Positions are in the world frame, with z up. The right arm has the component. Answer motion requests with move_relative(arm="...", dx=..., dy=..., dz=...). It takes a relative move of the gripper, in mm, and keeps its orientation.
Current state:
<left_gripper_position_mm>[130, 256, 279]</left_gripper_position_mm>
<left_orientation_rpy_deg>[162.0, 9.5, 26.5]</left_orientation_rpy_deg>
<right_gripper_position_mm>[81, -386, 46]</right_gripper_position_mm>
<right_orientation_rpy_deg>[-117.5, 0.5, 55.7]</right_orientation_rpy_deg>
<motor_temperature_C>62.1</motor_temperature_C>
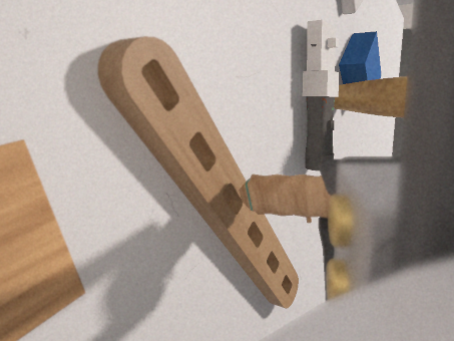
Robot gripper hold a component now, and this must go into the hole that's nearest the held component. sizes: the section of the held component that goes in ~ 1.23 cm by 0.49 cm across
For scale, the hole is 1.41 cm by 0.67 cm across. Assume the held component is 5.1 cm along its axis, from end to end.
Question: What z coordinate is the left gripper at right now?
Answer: 279 mm
